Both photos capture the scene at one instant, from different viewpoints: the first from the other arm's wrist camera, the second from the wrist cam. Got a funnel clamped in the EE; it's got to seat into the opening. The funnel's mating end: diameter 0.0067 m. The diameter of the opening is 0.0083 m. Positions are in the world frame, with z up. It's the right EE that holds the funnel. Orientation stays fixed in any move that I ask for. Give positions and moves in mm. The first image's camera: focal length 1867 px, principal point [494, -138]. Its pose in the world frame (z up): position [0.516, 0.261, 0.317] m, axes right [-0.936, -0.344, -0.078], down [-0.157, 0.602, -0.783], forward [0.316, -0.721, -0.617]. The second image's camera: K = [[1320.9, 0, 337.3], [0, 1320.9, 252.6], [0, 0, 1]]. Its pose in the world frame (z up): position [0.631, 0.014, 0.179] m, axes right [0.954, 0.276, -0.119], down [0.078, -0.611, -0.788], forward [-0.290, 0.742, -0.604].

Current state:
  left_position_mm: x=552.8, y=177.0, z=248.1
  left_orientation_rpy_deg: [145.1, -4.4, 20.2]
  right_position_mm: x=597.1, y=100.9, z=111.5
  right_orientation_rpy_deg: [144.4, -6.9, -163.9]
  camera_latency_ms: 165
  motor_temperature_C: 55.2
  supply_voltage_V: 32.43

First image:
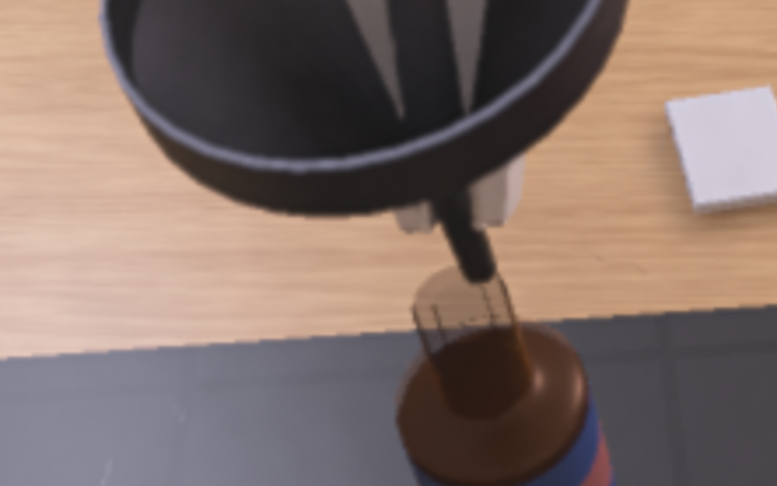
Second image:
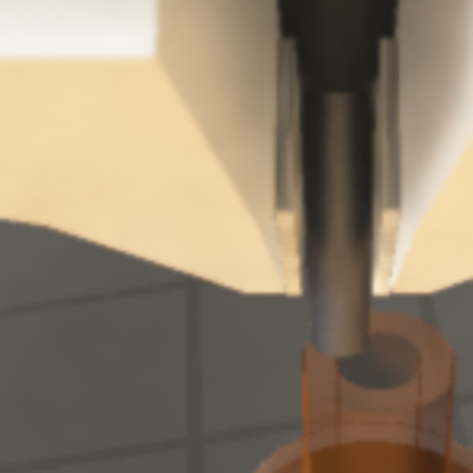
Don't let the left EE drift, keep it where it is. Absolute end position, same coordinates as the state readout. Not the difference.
x=552.8, y=177.0, z=248.1

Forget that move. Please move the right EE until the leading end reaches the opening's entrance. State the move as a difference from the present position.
x=2.4, y=3.1, z=-4.9
